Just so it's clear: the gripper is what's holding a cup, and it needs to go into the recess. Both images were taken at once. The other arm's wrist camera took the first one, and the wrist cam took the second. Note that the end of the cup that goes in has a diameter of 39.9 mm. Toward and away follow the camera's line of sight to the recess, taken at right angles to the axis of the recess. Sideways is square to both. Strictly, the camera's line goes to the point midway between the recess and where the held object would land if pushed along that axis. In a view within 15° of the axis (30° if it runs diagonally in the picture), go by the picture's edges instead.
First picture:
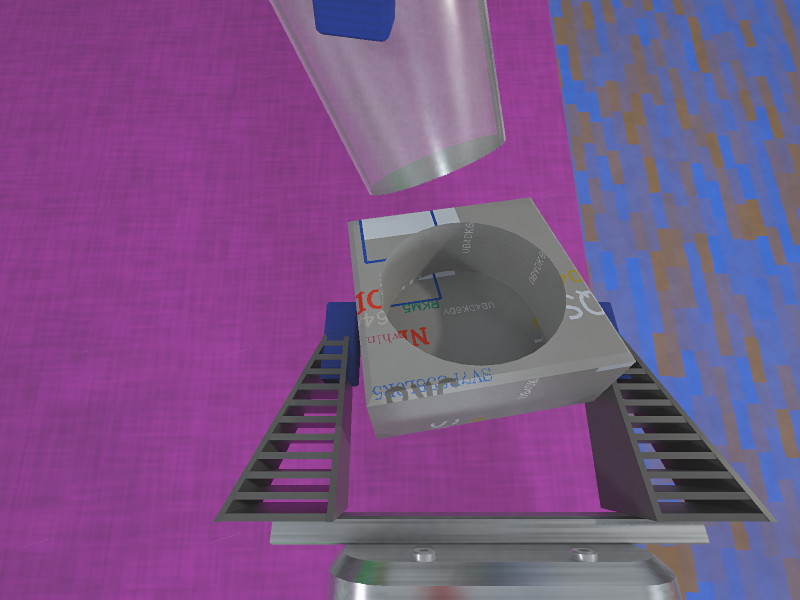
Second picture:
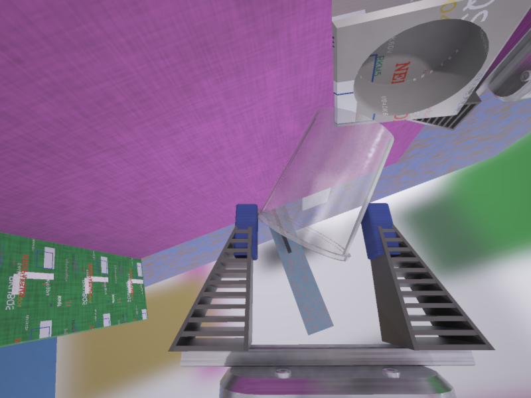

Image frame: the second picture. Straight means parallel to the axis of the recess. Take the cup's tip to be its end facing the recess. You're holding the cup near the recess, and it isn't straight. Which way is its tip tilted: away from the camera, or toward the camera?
toward

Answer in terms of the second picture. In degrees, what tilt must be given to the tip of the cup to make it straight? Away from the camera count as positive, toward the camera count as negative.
+11°

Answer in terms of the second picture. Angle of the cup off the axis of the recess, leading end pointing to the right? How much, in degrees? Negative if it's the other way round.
29

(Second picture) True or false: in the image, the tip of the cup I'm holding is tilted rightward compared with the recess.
True
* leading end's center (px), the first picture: (433, 165)
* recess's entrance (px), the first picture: (469, 282)
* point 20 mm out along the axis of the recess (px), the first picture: (480, 228)
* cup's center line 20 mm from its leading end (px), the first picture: (408, 88)
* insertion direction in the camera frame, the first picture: [0.04, 0.61, 0.79]
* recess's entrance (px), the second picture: (412, 78)
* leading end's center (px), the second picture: (351, 128)
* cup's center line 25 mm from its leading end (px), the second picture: (329, 174)
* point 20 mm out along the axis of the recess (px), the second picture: (417, 113)
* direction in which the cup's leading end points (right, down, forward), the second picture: [0.42, -0.90, -0.09]
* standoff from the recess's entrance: 20.9 mm
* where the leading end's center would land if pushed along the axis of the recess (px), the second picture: (350, 94)
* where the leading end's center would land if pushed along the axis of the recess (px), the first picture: (431, 223)

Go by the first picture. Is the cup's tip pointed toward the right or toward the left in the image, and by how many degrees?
Toward the right, 23°
